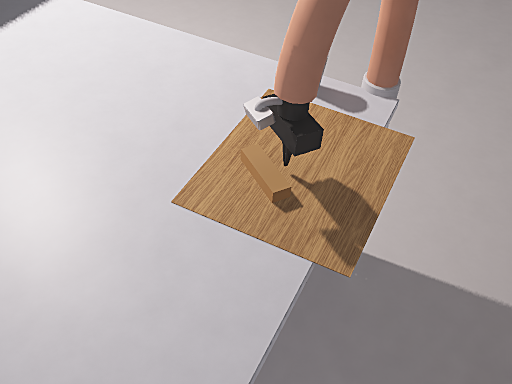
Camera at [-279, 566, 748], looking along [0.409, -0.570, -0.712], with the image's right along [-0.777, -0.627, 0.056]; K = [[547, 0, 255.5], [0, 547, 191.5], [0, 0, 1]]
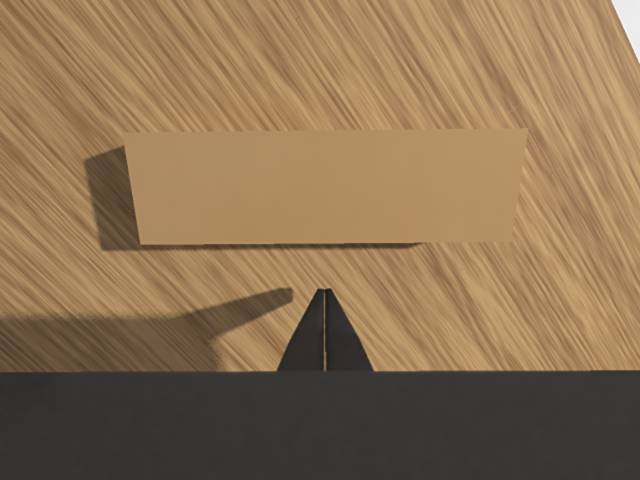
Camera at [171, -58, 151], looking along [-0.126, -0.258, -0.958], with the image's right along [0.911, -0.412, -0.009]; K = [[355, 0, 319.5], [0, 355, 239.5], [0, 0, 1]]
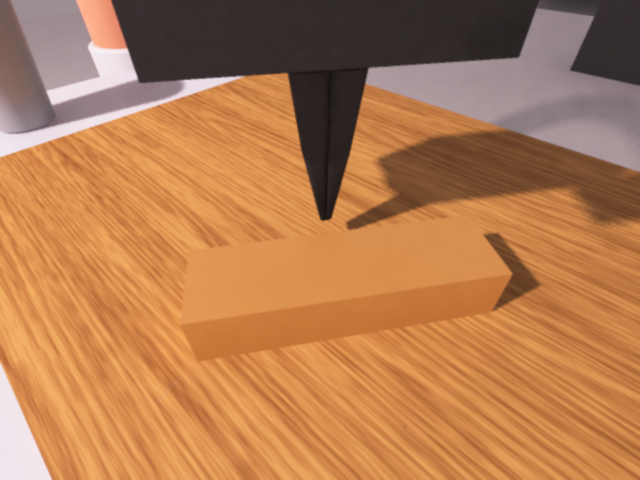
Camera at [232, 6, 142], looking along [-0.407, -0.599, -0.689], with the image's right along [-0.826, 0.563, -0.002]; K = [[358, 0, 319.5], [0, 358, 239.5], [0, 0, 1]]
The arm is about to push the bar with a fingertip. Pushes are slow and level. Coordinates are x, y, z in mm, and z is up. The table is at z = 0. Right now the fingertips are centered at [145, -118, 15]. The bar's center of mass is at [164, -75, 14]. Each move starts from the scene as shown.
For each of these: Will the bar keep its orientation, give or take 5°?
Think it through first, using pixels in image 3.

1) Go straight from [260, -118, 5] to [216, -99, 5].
Center of mass: [343, 282]
Path: [110, 328] to [220, 312]
The line of the push goes through the center of mass.
That leaves almost no lever to turn it.
Answer: Yes

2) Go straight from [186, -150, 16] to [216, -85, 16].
Center of mass: [343, 282]
Path: [231, 211] to [228, 319]
Looking along the push, its line passes 51 mm right of the center of mass.
Pushing on the right turns it counterclockwise.
Answer: No

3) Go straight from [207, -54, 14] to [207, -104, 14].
Center of mass: [343, 282]
Path: [286, 368] to [231, 283]
Looking along the push, its line passes 43 mm left of the center of mass.
Pushing on the left turns it clockwise.
Answer: No

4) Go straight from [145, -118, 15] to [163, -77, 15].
Center of mass: [343, 282]
Path: [324, 217] to [343, 277]
The line of the push goes through the center of mass.
That leaves almost no lever to turn it.
Answer: Yes

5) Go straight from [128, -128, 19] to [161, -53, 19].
Center of mass: [343, 282]
Path: [339, 190] to [382, 304]
Looking along the push, its line passes 12 mm left of the center of mass.
Pushing on the left turns it clockwise.
Answer: No

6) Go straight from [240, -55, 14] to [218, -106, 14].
Center of mass: [343, 282]
Path: [200, 417] to [207, 290]
Looking along the push, its line passes 62 mm left of the center of mass.
Pushing on the left turns it clockwise.
Answer: No
